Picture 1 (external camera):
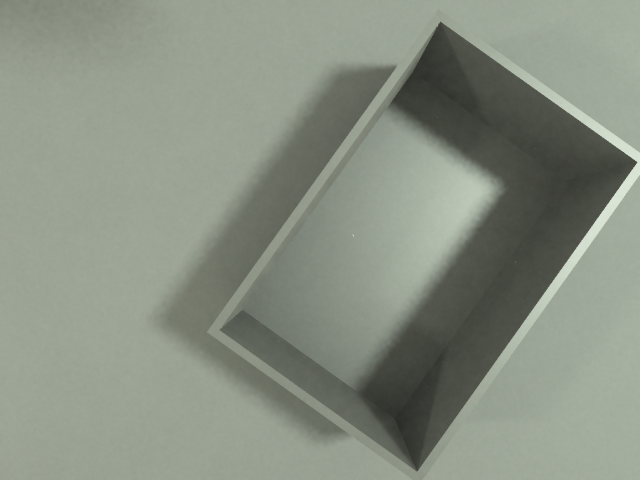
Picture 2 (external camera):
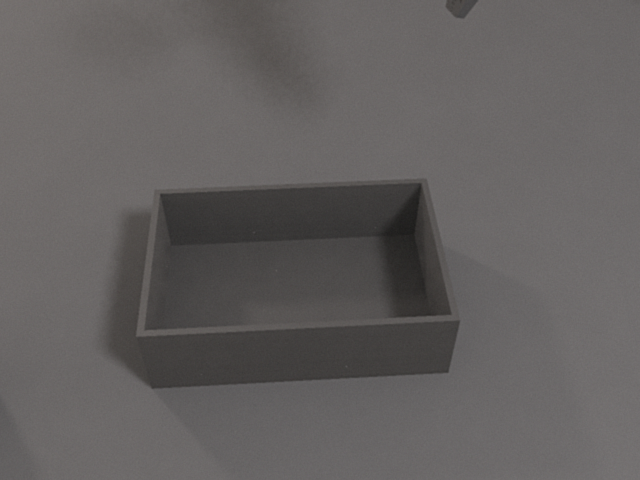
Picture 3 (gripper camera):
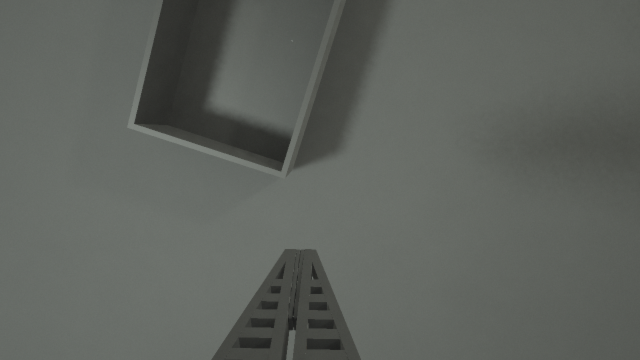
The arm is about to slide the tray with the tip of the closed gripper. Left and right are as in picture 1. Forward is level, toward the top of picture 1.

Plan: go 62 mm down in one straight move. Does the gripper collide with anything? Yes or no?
No
